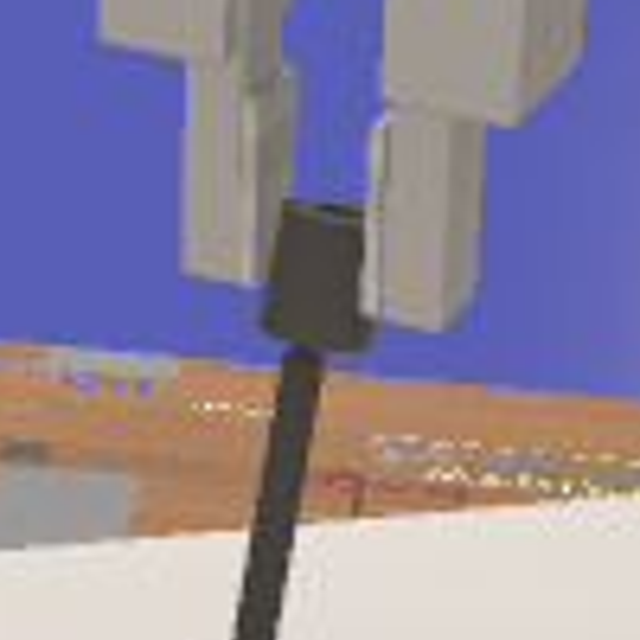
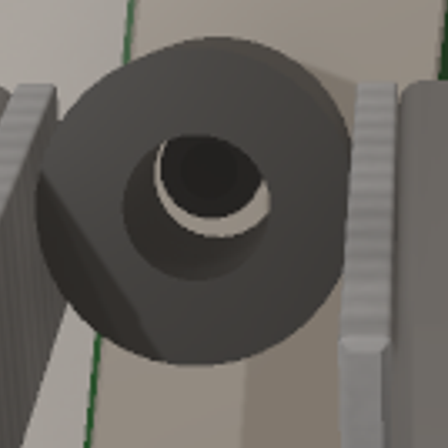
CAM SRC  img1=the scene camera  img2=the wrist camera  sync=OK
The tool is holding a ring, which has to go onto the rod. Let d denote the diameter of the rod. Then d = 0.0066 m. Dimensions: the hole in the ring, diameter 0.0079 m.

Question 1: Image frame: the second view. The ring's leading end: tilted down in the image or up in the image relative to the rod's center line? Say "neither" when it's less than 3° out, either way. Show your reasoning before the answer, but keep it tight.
Leading end at [218, 173]
10 mm back along its center line: [207, 190]
If it were straight, that would be at [201, 194]
The difference has a component of 3.9 px up in the image
At about 17.13 px/mm, that's 3.9 / 17.13 = 0.2 mm
Its back end leans asin(0.2 / 10) = 1° that way, so its leading end points down in the image
Answer: neither

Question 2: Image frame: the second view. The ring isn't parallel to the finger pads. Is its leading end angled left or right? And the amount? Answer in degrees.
Left, 2°

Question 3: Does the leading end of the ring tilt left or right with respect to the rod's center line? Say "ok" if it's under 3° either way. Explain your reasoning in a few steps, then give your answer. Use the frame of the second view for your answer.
Leading end at [218, 173]
10 mm back along its center line: [207, 190]
If it were straight, that would be at [201, 194]
The difference has a component of 5.9 px right
At about 17.26 px/mm, that's 5.9 / 17.26 = 0.3 mm
Its back end leans asin(0.3 / 10) = 2° that way, so its leading end points left
Answer: ok
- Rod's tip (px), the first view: [305, 348]
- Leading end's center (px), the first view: [312, 336]
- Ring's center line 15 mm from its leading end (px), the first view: [334, 239]
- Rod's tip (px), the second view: [209, 170]
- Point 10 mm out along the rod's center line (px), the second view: [192, 190]
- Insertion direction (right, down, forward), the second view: [-0.01, -0.08, 1.00]
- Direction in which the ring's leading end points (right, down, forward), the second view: [-0.04, -0.06, 1.00]
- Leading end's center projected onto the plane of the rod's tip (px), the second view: [221, 170]
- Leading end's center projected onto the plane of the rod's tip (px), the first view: [310, 349]
